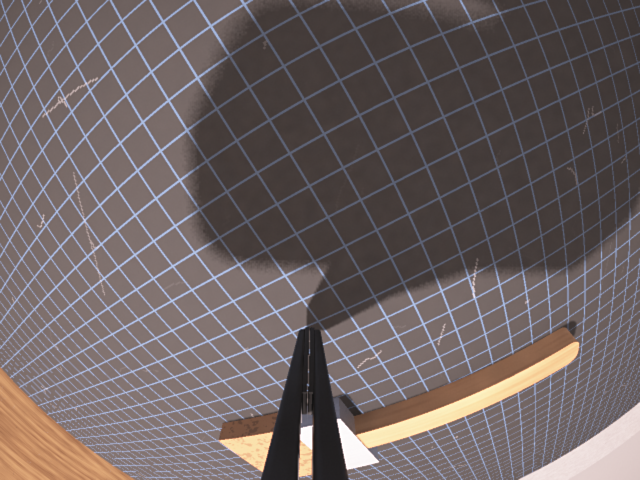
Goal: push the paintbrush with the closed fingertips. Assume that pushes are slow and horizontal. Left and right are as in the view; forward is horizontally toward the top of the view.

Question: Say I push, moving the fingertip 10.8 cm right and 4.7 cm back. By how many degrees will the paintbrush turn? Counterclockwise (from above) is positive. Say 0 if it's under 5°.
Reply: -13

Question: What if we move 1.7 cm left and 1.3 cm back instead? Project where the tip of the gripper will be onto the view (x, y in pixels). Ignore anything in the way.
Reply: (268, 361)

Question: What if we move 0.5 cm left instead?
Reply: (295, 338)

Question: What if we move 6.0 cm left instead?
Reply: (159, 330)

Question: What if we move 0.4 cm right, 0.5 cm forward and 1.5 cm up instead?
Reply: (321, 359)
